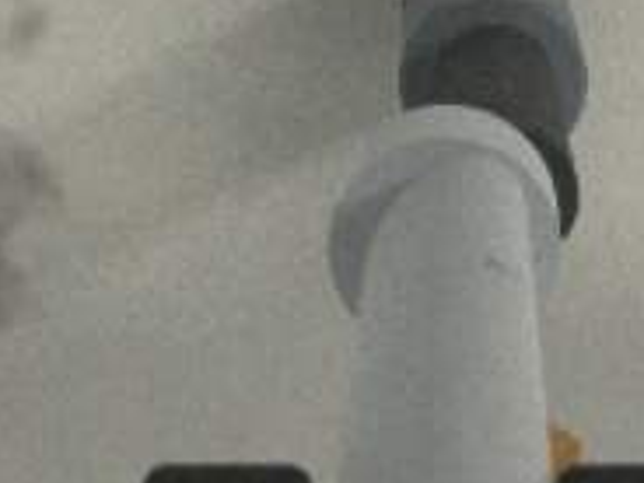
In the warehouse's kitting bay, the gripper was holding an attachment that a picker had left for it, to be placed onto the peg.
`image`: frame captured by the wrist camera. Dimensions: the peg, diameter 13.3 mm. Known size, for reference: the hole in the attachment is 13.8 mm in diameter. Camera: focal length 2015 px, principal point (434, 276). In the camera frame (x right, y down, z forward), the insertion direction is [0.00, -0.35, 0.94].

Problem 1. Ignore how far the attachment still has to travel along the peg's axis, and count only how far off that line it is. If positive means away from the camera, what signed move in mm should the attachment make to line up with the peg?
+2.9 mm

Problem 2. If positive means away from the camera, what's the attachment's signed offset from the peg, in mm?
-2.9 mm

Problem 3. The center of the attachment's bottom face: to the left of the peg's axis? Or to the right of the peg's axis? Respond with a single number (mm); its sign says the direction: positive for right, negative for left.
-5.3

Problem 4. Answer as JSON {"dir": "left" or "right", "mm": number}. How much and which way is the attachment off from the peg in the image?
{"dir": "left", "mm": 5.3}

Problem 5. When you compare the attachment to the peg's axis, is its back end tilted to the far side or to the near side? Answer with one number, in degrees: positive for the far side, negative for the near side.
-1

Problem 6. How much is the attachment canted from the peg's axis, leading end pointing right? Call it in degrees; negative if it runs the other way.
1

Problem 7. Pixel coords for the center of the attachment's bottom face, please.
(445, 211)

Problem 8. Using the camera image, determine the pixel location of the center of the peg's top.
(505, 198)

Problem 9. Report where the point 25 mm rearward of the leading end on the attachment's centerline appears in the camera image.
(442, 315)

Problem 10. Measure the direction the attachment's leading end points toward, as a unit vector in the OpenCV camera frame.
[0.01, -0.33, 0.94]

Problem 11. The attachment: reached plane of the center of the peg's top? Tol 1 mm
no

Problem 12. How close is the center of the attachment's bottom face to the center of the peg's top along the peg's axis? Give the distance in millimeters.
11.1 mm

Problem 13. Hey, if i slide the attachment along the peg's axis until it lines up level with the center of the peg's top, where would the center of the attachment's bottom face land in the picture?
(445, 171)

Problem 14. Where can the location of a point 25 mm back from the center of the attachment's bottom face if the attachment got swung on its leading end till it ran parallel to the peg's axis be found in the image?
(447, 321)
